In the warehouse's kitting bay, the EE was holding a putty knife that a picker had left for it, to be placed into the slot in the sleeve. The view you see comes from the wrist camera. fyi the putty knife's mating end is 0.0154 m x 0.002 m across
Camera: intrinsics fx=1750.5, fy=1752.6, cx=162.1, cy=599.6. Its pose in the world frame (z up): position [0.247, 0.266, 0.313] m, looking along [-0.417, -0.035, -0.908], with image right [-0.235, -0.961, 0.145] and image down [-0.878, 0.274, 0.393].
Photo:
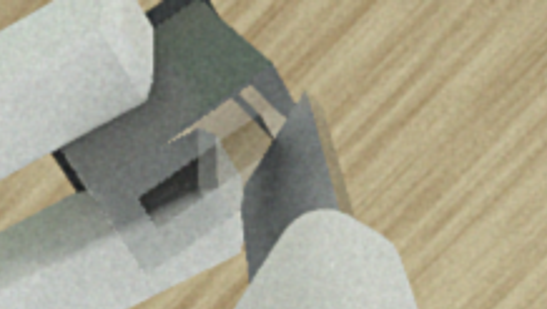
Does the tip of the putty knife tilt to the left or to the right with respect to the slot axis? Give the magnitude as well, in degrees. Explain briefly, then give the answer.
Tip at (277, 140)
50 mm back along its center line: (305, 283)
If it were straight, that would be at (432, 291)
The difference has a component of 122.2 px to the left
At about 9.42 px/mm, that's 122.2 / 9.42 = 13.0 mm
Its rear end leans asin(13.0 / 50) = 15° that way, so its tip points to the right
=> 15° right

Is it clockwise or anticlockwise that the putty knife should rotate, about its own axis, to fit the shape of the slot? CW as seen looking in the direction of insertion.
Clockwise

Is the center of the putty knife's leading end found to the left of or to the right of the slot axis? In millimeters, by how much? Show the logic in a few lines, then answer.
Tip at (277, 140), slot at (208, 172)
Gap along the axis ≈ 3.7 mm
Pushed straight in, it lands at (268, 131)
Its miss has a component of 59.4 px to the right
Scale that way ≈ 7.6 px/mm
Offset = 59.4 / 7.6 = 7.8 mm
=> 7.8 mm right

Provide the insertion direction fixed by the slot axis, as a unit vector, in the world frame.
[0.18, 0.08, -0.98]

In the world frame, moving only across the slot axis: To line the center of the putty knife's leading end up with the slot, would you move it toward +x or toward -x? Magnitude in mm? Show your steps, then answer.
Move to the right ≈ -7.8 mm, along [-0.20, -0.97, -0.11]
Move toward the bottom of the picture ≈ 4.5 mm, along [-0.96, 0.21, -0.16]
x: -7.8 × -0.2 + 4.5 × -0.96 = -2.8 mm
=> 2.8 mm -x

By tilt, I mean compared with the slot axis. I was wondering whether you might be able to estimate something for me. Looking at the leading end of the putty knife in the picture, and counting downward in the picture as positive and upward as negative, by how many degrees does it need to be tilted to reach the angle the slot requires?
-2°

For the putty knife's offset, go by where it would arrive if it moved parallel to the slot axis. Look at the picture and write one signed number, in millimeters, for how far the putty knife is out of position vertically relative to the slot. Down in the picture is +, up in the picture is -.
-4.5 mm

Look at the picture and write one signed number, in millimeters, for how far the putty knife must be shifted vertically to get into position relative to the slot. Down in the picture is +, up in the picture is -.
+4.5 mm

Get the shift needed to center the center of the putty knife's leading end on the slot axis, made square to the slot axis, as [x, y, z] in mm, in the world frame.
[-2.8, 8.6, 0.2]

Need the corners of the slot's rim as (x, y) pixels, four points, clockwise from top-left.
(137, 198), (259, 113), (278, 146), (157, 229)

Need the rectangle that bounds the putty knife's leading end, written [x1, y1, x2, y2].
[244, 89, 311, 190]

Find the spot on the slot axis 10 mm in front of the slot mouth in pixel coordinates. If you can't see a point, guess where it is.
(231, 198)

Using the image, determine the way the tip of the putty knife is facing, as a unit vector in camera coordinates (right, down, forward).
[0.00, -0.51, 0.86]
